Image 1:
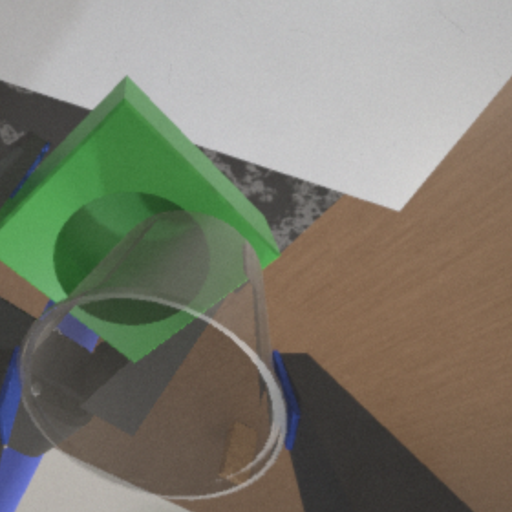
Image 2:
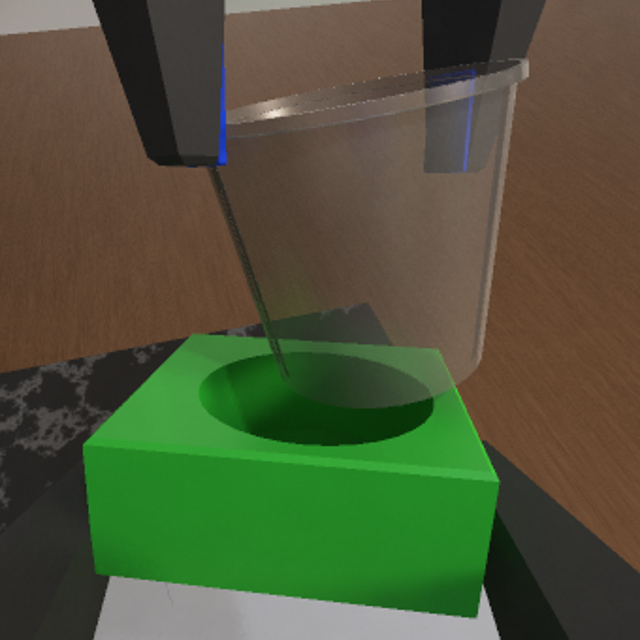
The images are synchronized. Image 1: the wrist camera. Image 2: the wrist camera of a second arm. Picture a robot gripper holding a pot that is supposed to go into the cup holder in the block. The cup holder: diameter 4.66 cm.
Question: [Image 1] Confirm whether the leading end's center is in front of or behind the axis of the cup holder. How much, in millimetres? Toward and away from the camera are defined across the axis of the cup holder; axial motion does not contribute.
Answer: Behind, 2.3 mm
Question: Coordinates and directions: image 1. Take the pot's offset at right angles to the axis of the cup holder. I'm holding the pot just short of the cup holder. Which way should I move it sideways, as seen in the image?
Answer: Left.
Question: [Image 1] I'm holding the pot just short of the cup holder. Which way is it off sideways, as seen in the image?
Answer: Right.
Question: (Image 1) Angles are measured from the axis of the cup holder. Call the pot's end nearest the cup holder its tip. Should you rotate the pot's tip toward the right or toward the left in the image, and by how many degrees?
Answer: Toward the left, 15°
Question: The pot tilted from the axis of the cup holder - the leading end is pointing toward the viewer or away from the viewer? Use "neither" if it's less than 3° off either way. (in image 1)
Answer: neither
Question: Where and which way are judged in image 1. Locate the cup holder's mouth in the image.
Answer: (131, 263)
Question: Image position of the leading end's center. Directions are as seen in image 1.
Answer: (187, 277)
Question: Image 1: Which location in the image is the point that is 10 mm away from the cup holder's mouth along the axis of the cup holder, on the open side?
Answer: (130, 282)
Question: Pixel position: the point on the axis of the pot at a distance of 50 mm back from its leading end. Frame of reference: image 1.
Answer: (144, 403)
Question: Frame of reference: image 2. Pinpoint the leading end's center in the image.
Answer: (376, 350)
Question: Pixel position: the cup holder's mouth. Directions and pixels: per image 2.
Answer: (315, 389)
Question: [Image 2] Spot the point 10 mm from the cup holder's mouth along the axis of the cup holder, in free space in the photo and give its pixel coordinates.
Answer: (317, 342)
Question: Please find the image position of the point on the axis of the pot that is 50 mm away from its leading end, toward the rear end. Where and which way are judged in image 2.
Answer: (347, 100)
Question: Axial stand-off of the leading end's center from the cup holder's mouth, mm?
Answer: 5.5 mm
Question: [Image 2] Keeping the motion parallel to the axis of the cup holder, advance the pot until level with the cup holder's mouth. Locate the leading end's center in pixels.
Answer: (374, 375)
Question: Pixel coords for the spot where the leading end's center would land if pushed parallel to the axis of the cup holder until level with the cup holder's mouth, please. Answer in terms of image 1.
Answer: (185, 267)
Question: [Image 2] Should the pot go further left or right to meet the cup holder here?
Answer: left
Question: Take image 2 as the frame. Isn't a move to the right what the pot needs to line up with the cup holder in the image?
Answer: No
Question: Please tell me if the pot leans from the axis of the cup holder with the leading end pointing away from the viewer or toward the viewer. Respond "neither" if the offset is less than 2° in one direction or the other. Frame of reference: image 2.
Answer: Away
